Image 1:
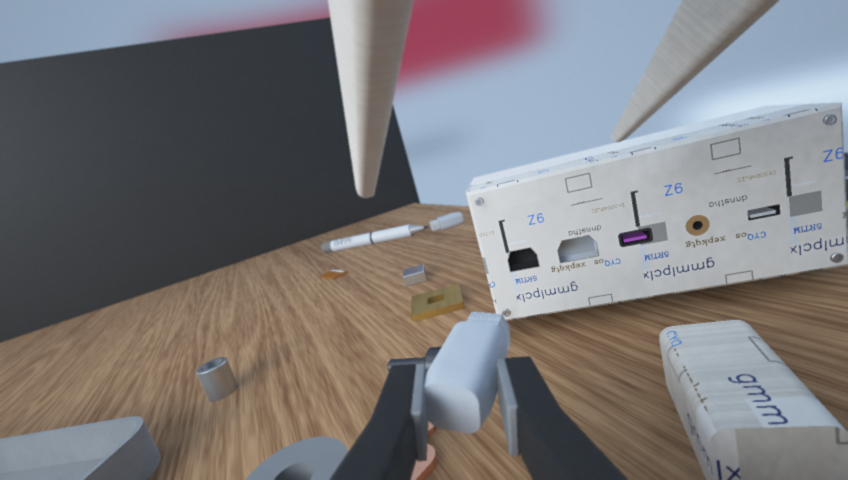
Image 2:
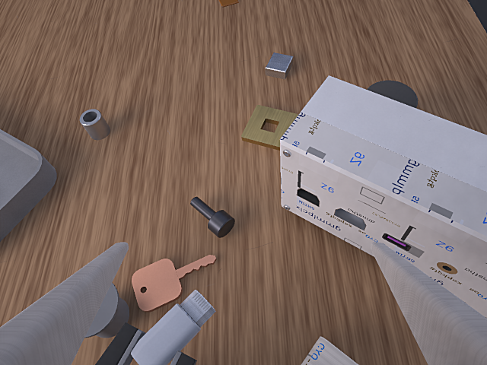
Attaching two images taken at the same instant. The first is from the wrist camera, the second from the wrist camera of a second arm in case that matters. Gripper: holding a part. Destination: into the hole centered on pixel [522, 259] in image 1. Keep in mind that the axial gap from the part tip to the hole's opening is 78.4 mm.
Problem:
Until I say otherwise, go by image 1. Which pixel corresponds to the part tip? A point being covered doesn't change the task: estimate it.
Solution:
(487, 326)

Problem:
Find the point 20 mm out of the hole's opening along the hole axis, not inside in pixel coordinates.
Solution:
(524, 273)

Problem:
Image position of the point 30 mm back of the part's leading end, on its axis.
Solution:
(461, 385)

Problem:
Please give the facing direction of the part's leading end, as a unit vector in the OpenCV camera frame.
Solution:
[0.34, -0.30, 0.89]

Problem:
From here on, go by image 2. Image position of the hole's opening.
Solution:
(308, 196)

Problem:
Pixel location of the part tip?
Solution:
(205, 299)

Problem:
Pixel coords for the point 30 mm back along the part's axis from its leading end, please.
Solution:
(156, 348)

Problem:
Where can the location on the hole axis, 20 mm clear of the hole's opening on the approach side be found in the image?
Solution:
(290, 223)

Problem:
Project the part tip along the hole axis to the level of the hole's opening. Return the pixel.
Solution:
(290, 180)

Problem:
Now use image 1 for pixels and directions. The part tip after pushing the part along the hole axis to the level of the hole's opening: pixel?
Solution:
(495, 250)

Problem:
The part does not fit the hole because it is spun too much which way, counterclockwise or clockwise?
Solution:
clockwise

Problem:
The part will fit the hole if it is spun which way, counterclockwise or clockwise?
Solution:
counterclockwise

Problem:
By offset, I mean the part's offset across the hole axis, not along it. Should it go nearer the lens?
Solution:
No

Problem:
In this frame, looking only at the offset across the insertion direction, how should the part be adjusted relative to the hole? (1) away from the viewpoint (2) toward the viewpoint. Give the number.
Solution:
1

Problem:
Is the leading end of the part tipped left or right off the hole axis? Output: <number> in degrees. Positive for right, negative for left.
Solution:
10

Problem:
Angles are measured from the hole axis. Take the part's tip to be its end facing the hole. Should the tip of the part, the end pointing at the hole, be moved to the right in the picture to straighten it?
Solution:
No
